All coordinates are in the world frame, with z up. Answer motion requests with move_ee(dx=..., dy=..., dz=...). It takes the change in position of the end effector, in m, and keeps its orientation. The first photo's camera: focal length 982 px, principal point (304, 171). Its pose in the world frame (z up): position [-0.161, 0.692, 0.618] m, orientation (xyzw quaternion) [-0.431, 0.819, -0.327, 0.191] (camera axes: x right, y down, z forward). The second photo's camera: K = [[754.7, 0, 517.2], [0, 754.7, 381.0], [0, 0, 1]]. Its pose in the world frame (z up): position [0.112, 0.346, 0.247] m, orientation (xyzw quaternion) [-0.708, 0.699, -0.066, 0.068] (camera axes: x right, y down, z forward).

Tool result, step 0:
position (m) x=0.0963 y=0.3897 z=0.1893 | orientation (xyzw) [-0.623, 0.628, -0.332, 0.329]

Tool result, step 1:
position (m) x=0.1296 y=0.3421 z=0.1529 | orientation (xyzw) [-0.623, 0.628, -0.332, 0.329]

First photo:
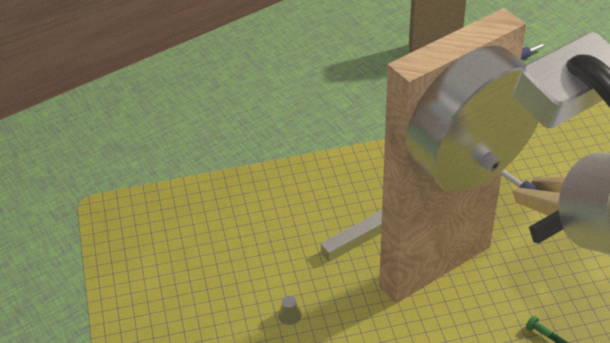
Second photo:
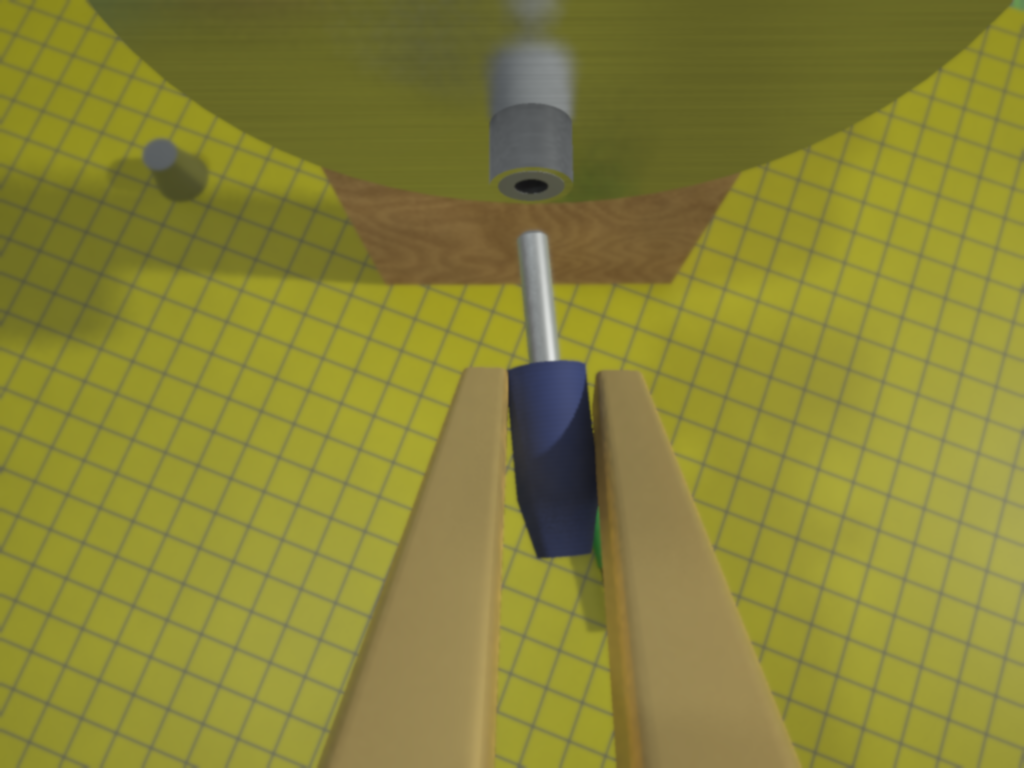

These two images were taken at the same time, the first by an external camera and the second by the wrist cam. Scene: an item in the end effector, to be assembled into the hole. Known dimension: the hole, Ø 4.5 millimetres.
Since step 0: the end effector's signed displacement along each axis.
x=0.0333 y=-0.0476 z=-0.0364
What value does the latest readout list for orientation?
[-0.623, 0.628, -0.332, 0.329]
